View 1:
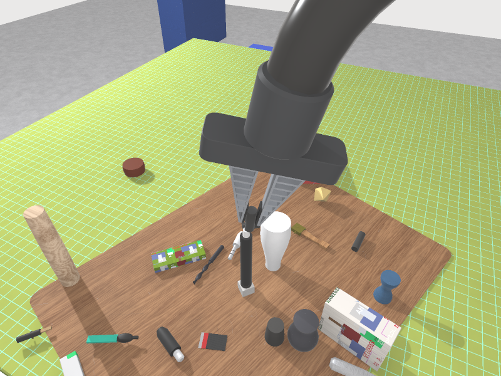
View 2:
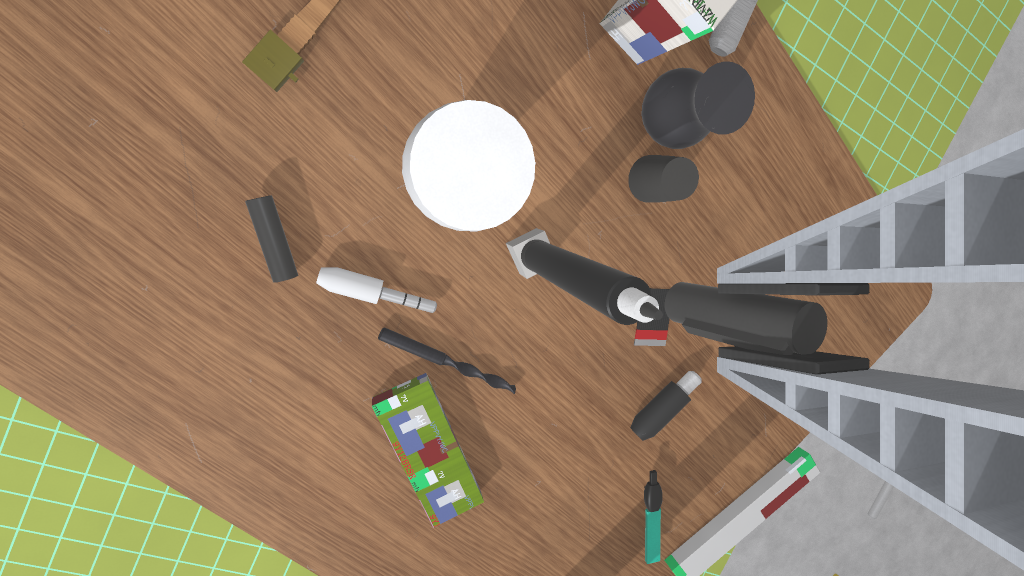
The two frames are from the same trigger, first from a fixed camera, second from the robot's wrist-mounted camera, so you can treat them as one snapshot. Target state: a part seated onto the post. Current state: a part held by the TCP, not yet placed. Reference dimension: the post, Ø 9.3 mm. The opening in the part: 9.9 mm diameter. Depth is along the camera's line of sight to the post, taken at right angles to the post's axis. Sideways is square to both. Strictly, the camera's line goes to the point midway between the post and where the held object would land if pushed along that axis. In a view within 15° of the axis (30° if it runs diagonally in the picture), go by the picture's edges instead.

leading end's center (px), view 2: (679, 302)

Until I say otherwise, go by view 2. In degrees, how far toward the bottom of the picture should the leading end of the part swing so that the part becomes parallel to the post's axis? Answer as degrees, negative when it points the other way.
-8.2

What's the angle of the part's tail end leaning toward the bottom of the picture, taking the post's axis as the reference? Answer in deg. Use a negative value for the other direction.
-8.2
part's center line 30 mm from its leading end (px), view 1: (251, 214)

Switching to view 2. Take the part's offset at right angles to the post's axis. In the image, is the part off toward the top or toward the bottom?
Top

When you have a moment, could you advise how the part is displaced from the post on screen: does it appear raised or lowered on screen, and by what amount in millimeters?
Raised, 6.0 mm
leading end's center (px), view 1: (249, 228)
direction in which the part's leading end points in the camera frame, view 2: [-0.43, -0.12, 0.90]
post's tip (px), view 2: (658, 315)
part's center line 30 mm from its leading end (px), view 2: (770, 320)
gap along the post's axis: 1.5 mm

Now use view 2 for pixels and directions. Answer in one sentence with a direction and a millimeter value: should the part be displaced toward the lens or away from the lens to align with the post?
It should be displaced 3.5 mm toward the lens.

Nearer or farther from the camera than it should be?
farther
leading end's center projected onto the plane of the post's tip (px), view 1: (249, 229)
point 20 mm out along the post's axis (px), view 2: (699, 335)

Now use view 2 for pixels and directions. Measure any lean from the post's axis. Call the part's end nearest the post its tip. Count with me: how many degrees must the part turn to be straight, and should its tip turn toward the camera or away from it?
8.7 degrees, away from the camera.

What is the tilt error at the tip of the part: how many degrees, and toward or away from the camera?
8.7° toward the camera
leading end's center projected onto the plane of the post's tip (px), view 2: (676, 300)
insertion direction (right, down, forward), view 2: [-0.24, -0.20, 0.95]
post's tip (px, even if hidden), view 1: (246, 225)

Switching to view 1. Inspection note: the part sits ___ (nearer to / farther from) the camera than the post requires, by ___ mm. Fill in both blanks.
Nearer to, 5.7 mm

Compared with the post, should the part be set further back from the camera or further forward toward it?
Further back

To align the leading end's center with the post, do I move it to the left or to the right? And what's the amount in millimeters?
left, 4.0 mm

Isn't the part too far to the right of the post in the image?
Yes
